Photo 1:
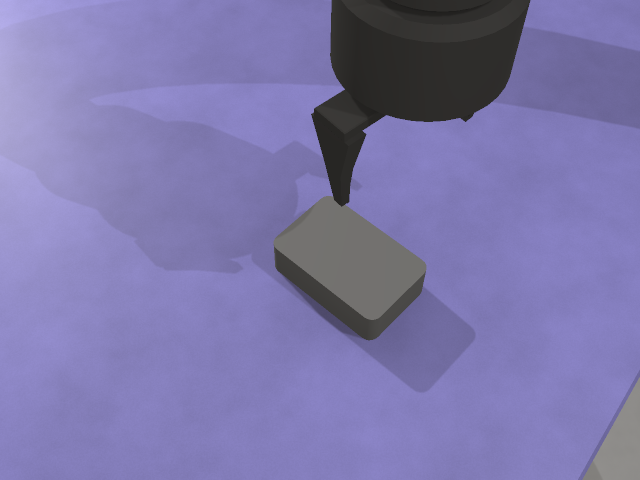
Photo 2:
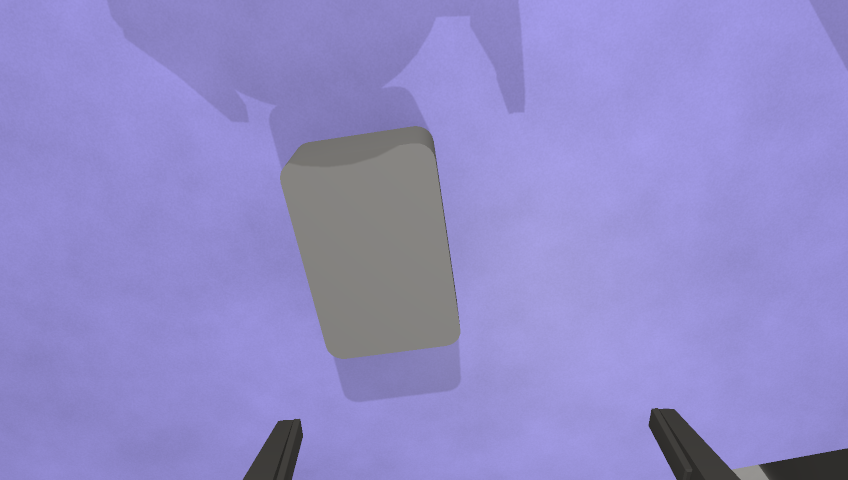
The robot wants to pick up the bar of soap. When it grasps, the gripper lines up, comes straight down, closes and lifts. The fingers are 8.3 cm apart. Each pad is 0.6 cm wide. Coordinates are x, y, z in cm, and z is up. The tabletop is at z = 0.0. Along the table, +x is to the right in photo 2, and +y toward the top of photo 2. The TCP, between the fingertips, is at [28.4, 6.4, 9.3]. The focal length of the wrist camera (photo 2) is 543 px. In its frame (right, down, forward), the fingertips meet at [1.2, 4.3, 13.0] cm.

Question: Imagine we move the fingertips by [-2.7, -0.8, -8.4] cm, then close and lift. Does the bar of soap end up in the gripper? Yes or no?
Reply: Yes

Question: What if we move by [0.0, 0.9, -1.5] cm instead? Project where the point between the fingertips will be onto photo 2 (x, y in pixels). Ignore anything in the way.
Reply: [471, 352]

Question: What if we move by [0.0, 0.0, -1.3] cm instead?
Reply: [470, 385]
